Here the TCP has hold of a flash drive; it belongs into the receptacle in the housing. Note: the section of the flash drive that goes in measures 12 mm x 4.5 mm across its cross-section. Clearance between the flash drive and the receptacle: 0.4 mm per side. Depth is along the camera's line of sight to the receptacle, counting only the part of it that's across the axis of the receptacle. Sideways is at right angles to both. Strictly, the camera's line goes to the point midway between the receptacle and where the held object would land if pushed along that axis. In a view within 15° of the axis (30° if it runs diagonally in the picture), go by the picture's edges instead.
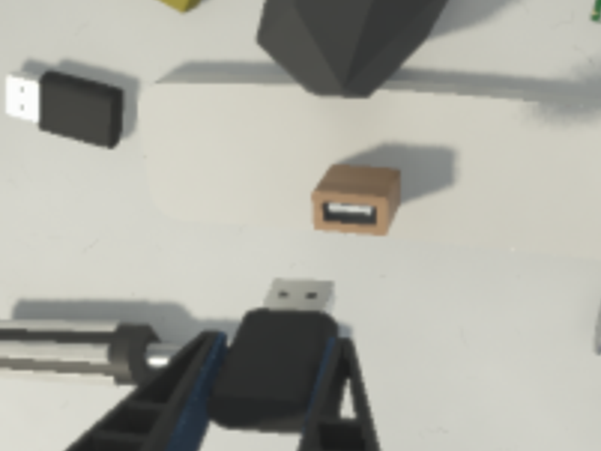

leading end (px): (304, 288)
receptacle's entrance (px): (349, 213)
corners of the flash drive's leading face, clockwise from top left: (273, 277), (334, 280), (336, 300), (275, 297)
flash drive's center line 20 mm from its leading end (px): (280, 352)
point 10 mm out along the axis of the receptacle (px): (337, 235)
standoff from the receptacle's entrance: 0.0330 m
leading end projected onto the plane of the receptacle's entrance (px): (349, 209)
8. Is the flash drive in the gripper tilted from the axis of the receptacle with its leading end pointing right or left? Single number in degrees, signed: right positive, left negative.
-4.7
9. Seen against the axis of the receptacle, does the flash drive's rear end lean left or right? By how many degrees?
4.7° right
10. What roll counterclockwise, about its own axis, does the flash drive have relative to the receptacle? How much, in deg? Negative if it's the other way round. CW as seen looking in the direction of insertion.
0.0
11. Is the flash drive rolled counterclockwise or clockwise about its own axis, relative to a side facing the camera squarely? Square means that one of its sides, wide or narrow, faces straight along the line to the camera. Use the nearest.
counterclockwise
